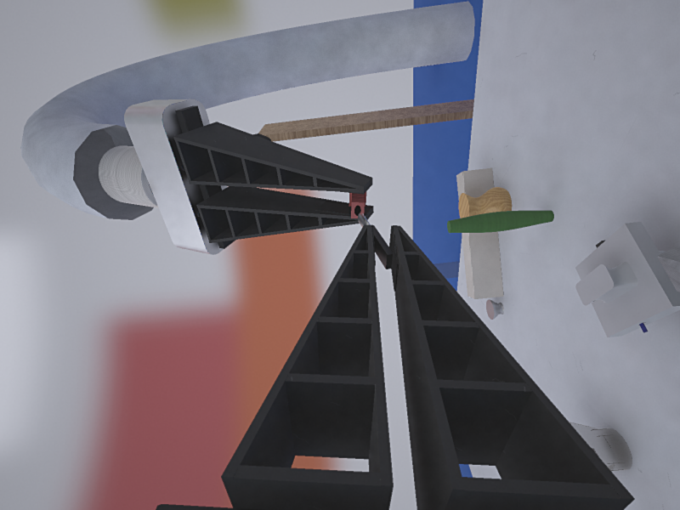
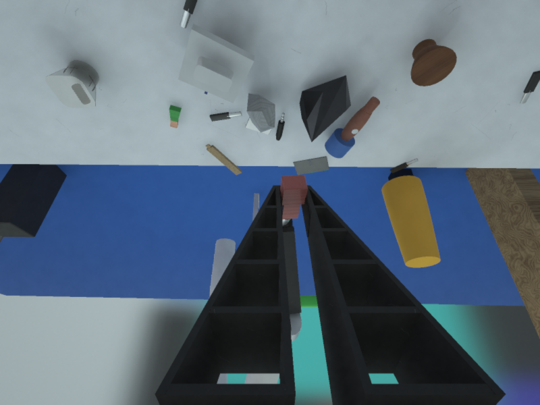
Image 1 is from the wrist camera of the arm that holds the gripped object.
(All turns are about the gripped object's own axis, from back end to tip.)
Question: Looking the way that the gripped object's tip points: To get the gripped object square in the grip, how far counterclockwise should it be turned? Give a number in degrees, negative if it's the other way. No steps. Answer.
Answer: 0

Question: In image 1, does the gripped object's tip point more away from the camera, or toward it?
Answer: away
